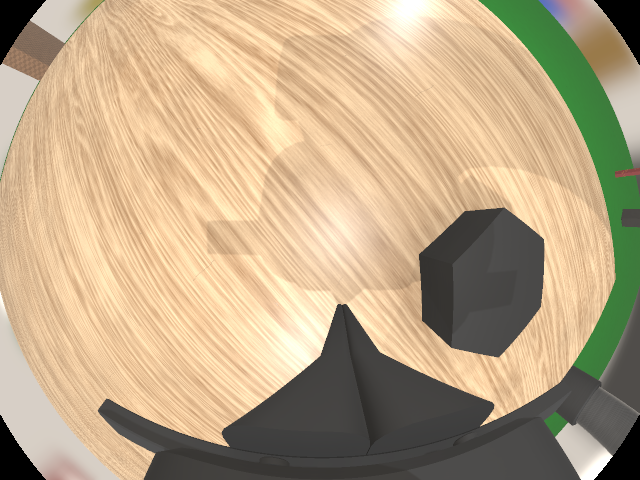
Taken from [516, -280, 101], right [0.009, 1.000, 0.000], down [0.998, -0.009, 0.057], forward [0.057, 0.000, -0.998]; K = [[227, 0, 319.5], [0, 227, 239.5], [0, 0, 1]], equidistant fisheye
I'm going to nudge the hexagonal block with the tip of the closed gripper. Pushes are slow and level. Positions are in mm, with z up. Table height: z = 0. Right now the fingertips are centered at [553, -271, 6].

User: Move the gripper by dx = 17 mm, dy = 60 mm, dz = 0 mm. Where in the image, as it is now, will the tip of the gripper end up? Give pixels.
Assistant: [453, 329]

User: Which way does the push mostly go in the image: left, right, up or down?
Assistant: right

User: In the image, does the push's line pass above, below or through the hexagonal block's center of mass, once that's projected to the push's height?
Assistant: Below it

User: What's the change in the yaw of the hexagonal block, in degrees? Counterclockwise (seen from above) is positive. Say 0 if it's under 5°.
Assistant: 28

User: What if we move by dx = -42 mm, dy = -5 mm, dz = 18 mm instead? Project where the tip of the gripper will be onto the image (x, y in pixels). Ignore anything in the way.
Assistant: [331, 210]

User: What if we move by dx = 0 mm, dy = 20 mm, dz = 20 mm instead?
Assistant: [399, 326]
